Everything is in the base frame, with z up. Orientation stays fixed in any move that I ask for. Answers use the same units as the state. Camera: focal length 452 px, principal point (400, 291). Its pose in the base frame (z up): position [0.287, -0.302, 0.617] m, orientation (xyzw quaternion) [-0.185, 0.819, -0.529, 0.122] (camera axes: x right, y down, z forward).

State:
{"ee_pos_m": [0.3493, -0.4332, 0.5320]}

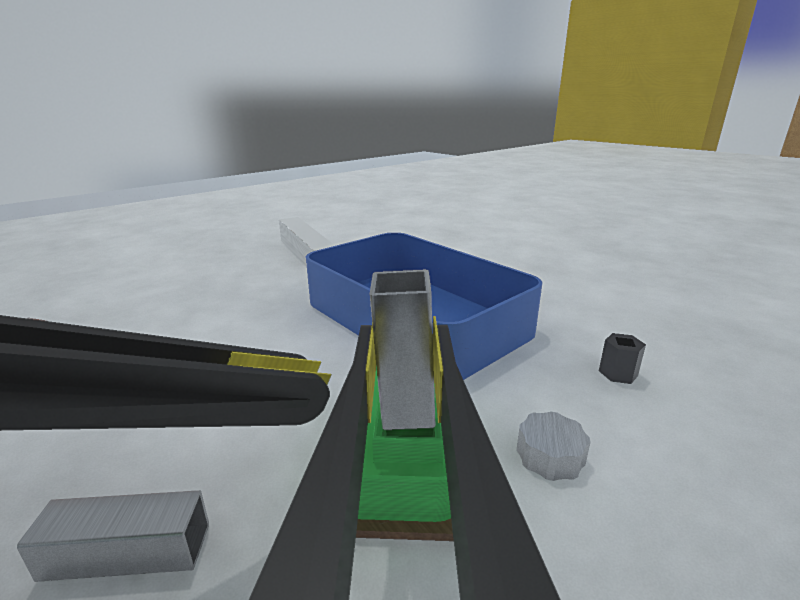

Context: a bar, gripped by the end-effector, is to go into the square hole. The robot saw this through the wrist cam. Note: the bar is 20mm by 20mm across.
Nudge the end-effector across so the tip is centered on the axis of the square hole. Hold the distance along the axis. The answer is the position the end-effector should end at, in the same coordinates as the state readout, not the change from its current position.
[0.3516, -0.4387, 0.5320]
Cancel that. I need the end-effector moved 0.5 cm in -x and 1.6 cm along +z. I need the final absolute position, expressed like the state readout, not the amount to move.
[0.3443, -0.4332, 0.5480]
